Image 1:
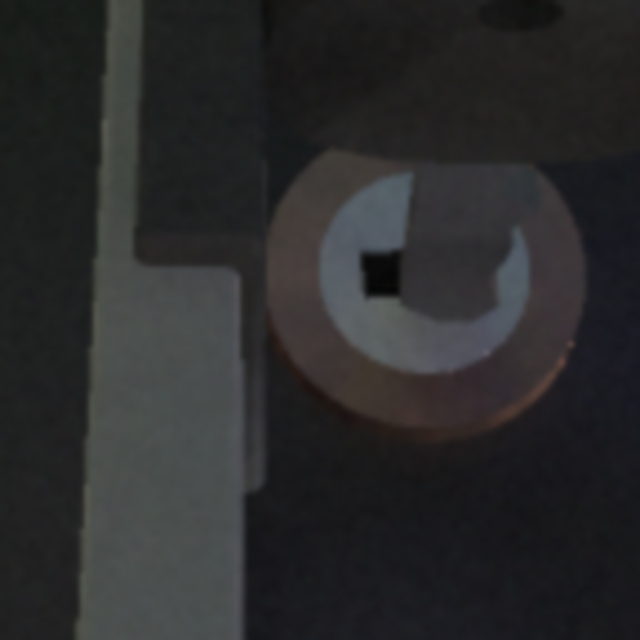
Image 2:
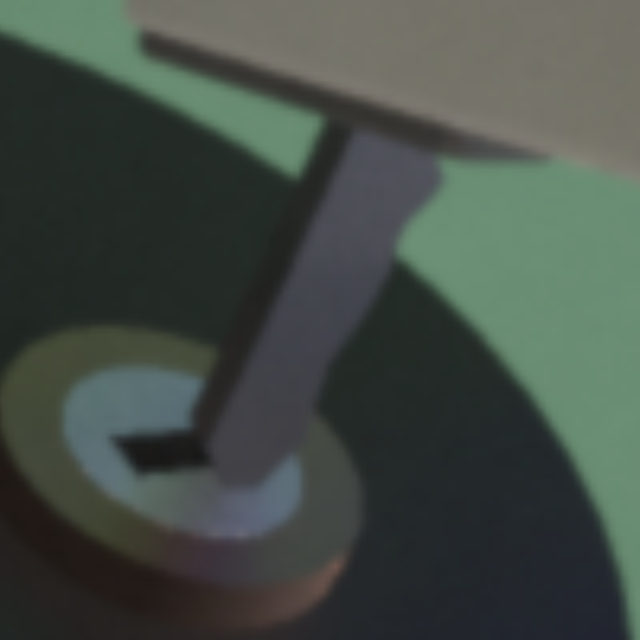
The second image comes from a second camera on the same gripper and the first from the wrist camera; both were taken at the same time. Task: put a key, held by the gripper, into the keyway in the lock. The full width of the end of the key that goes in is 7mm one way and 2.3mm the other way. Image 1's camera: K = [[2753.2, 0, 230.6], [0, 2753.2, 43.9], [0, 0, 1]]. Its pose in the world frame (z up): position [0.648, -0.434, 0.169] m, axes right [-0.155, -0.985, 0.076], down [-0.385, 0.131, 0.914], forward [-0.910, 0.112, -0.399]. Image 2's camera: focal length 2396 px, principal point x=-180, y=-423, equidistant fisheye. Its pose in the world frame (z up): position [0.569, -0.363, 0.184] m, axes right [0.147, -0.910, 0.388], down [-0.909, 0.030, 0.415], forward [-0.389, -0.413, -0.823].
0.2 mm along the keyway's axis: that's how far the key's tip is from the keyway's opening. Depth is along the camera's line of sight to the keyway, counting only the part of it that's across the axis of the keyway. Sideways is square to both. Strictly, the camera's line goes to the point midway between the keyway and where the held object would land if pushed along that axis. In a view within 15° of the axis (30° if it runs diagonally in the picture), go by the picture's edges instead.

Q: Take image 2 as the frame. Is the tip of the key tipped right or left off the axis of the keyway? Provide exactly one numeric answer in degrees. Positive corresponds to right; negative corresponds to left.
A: 0.6

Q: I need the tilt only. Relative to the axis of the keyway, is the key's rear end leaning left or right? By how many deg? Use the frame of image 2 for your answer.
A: 0.6° left

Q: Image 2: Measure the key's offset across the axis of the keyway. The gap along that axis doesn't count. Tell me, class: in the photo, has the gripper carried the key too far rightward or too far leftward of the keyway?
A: It has carried it too far rightward.

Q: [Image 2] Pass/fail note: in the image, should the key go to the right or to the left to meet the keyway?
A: To the left
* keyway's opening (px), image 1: x=424, y=271
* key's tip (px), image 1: x=455, y=304
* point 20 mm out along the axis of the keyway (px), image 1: x=446, y=152
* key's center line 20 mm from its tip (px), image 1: x=478, y=187
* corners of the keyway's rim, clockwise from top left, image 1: x=359, y=252, x=484, y=243, x=489, y=290, x=363, y=299
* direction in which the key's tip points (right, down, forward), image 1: [0.01, 0.40, 0.91]
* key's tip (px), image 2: x=233, y=474
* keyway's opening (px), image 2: x=183, y=449
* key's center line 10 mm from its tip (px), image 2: x=306, y=322
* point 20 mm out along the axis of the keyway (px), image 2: x=334, y=132
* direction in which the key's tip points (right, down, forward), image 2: [-0.27, 0.91, 0.32]
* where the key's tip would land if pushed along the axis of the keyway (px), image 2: x=231, y=476
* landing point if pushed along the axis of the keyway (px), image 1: x=455, y=305
